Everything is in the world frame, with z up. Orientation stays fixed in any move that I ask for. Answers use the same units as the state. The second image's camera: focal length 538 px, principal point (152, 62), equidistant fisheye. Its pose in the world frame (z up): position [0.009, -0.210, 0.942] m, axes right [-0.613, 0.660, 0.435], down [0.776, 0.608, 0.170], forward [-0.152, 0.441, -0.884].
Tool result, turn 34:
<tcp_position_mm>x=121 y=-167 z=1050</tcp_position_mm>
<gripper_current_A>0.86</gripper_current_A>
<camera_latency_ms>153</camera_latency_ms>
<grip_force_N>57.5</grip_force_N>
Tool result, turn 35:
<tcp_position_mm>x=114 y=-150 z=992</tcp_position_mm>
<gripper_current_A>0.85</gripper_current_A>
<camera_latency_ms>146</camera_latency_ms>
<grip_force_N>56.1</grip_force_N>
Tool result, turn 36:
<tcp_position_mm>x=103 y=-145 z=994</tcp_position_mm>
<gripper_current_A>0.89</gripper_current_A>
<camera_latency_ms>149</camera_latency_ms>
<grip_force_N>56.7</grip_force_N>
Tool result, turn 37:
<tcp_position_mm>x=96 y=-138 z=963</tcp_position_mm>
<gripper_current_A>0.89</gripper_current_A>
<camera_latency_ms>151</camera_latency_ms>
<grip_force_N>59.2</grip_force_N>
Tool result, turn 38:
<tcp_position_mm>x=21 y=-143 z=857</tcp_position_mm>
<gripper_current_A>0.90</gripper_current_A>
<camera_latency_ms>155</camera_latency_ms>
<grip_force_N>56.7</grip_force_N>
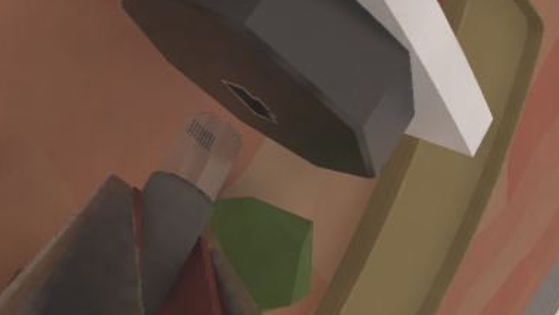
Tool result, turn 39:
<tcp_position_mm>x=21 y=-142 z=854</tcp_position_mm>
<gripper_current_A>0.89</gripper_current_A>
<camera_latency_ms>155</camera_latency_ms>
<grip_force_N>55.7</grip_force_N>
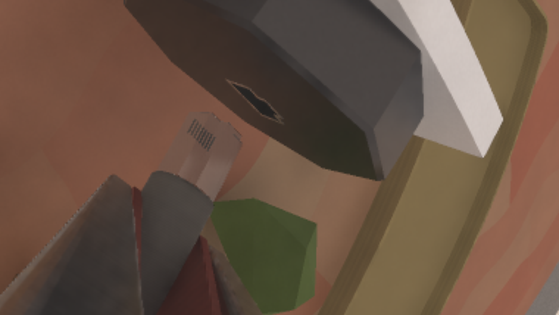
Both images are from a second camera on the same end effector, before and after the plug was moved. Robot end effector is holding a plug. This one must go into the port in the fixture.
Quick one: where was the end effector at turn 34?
x=121 y=-167 z=1050
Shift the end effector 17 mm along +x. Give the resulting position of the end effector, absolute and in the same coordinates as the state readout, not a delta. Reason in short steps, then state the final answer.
Now at x=21 y=-142 z=854
Move by x=17 y=0 z=0
x: 21 + 17 = 38
y: -142 + 0 = -142
z: 854 + 0 = 854
Final answer: x=38 y=-142 z=854
